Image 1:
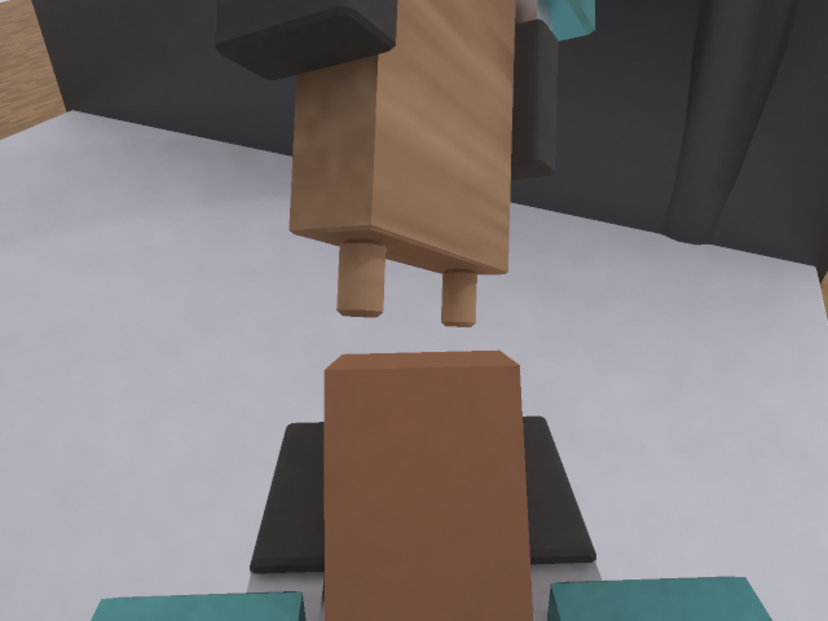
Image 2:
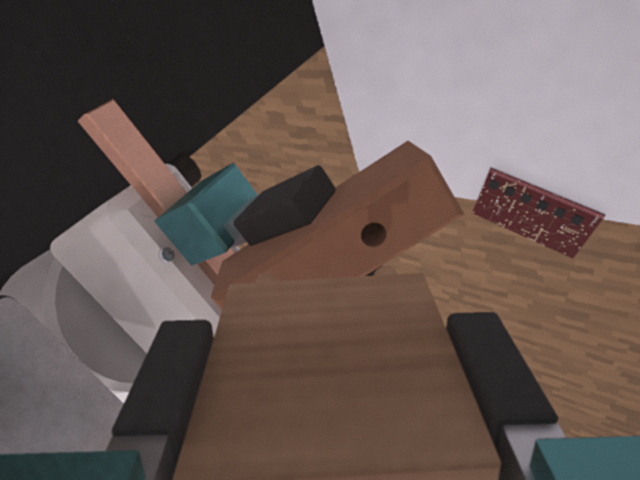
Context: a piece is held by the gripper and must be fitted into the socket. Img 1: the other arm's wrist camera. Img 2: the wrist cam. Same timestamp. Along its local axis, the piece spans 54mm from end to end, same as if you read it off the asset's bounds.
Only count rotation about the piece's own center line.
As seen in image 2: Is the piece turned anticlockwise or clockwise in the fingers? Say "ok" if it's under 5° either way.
ok
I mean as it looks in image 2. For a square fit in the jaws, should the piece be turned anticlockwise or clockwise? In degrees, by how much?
2° clockwise
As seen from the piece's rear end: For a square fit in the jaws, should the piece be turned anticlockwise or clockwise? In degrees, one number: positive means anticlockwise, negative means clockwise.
-2
